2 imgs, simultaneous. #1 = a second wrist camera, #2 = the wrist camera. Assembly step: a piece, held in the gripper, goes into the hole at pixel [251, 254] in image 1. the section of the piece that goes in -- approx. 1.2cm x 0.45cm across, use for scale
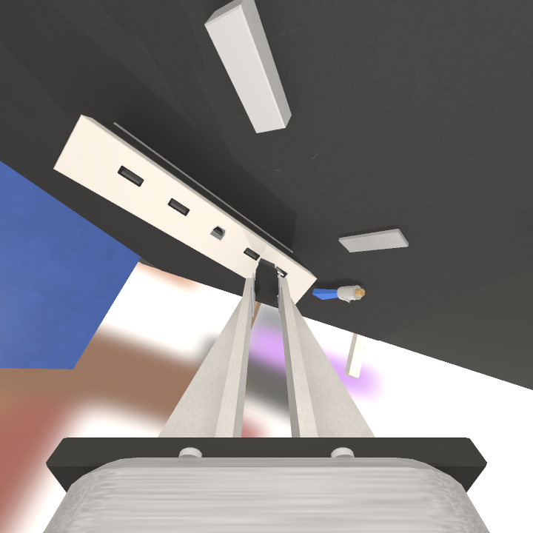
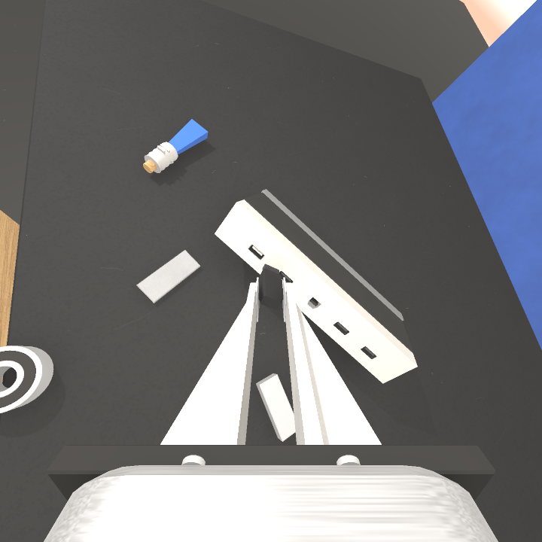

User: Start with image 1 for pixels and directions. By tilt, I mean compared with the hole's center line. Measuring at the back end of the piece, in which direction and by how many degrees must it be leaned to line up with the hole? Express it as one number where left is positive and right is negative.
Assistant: -16°
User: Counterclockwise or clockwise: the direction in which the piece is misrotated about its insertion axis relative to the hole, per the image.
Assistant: counterclockwise
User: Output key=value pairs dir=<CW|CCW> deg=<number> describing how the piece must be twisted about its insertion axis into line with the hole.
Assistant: dir=CW deg=13
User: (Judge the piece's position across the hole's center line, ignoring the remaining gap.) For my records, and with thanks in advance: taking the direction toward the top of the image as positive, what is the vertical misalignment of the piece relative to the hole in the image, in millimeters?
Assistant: -7.6 mm
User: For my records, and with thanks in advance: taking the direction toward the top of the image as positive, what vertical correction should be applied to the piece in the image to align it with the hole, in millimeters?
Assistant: +7.6 mm
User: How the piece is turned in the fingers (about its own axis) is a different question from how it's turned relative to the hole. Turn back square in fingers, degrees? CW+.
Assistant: -26°
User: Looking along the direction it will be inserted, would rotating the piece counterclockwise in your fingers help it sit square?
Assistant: Yes
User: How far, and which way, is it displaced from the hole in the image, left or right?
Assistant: 10.6 mm right
